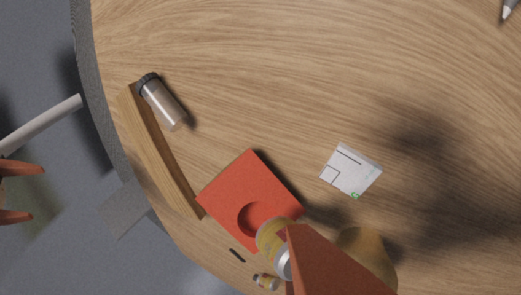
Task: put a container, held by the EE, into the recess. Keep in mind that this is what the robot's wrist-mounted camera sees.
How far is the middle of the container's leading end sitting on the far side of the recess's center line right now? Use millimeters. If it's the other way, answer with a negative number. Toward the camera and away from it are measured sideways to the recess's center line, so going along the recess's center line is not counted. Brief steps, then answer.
Leading end at (274, 233), recess at (257, 220)
Gap along the axis ≈ 18.2 mm
Pushed straight in, it lands at (270, 222)
Its miss has a component of 5.7 px further from the camera
Scale that way ≈ 1.26 px/mm
Offset = 5.7 / 1.26 = 4.5 mm
Answer: 4.5
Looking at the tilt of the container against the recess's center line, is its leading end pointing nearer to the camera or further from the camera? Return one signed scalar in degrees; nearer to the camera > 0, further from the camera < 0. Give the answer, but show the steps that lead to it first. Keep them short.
Leading end at (274, 233)
10 mm back along its center line: (282, 241)
If it were straight, that would be at (277, 241)
The difference has a component of 2.0 px further from the camera
At about 1.41 px/mm, that's 2.0 / 1.41 = 1.4 mm
Its tail end leans asin(1.4 / 10) = 8° that way, so its leading end points nearer to the camera
Answer: 8
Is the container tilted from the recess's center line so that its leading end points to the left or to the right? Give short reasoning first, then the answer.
Leading end at (274, 233)
10 mm back along its center line: (282, 241)
If it were straight, that would be at (277, 241)
The difference has a component of 4.6 px to the right
At about 1.71 px/mm, that's 4.6 / 1.71 = 2.7 mm
Its tail end leans asin(2.7 / 10) = 16° that way, so its leading end points to the left
Answer: Left
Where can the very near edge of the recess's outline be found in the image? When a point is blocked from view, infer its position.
(252, 201)
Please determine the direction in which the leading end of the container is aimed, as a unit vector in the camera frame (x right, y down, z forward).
[-0.40, -0.10, 0.91]
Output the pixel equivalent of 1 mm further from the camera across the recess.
1.3
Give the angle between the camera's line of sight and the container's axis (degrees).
41 deg
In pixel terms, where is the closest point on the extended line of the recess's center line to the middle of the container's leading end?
(260, 231)
